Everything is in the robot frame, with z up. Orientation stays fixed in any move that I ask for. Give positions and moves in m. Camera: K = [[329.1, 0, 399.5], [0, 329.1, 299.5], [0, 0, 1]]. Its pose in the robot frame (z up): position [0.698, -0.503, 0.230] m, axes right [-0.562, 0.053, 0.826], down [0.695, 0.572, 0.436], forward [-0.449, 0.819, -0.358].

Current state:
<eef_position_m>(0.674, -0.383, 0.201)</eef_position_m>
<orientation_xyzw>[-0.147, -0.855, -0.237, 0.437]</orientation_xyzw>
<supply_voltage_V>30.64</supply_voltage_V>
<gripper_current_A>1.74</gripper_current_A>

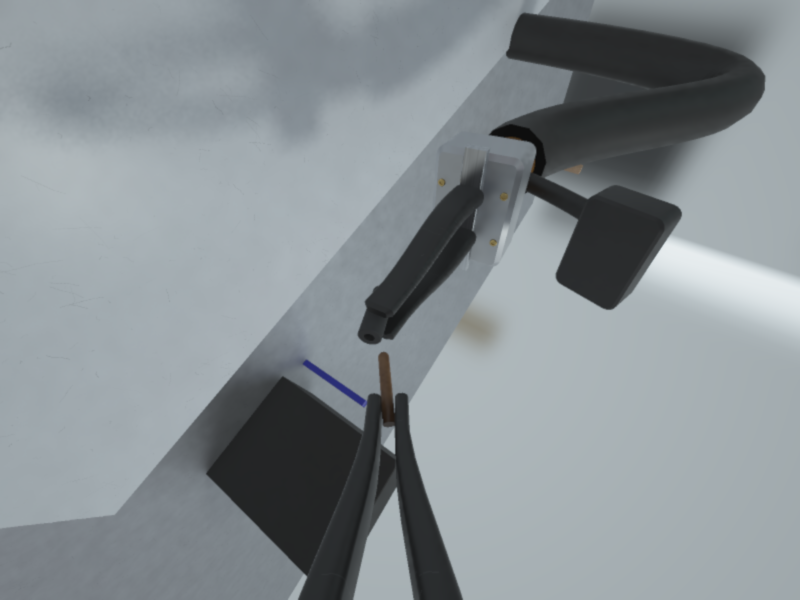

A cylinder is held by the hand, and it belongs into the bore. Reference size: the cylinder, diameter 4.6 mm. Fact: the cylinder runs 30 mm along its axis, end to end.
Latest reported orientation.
[-0.147, -0.855, -0.237, 0.437]
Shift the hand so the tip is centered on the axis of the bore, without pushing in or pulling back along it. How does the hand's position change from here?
(0.004, 0.005, -0.008)
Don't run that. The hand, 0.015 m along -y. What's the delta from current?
(0.000, -0.015, 0.000)
